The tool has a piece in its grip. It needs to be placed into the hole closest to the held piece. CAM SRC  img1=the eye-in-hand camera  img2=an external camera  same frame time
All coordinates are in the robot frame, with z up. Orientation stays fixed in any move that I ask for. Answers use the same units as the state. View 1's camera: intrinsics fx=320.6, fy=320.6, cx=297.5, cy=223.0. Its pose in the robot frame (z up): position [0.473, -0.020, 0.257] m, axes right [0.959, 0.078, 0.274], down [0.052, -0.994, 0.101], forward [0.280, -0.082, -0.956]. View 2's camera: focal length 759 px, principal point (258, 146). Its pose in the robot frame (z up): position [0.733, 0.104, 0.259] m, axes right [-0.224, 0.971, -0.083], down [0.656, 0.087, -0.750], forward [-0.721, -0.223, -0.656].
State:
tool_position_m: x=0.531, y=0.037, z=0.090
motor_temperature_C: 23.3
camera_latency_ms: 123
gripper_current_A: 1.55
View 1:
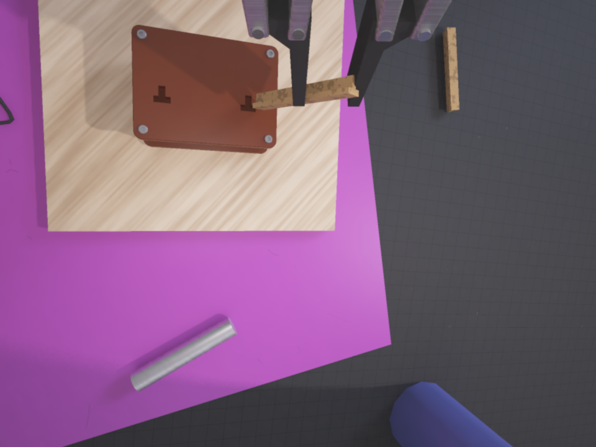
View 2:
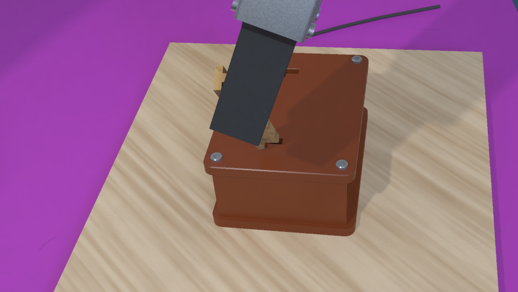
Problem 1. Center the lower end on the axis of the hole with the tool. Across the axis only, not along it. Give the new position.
x=0.526, y=0.037, z=0.090
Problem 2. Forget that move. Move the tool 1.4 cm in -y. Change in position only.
x=0.000, y=-0.014, z=0.000
